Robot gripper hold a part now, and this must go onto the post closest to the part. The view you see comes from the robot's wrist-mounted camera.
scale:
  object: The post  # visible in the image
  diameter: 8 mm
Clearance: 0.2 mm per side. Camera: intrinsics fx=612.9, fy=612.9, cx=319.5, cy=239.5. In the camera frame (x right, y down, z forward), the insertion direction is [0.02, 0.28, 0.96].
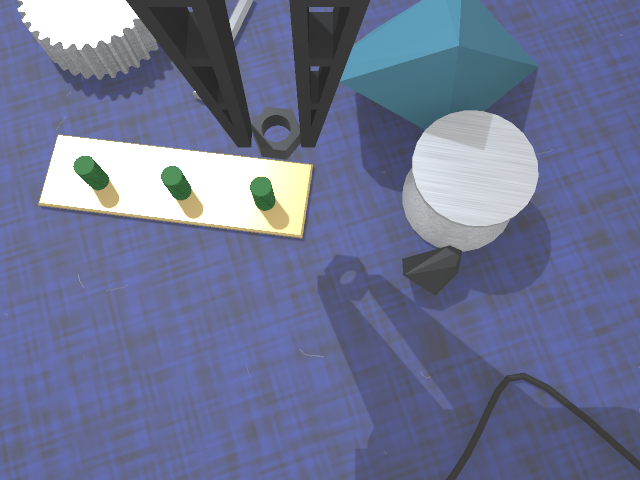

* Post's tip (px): [260, 186]
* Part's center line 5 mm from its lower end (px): [276, 131]
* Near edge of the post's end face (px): [263, 196]
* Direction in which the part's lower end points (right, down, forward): [0.00, 0.27, 0.96]
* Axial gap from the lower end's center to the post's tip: 36 mm
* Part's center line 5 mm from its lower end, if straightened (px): [276, 130]
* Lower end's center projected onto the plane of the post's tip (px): [286, 184]
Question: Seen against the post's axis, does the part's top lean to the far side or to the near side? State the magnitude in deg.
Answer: Near side, 1°
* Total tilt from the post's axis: 1°
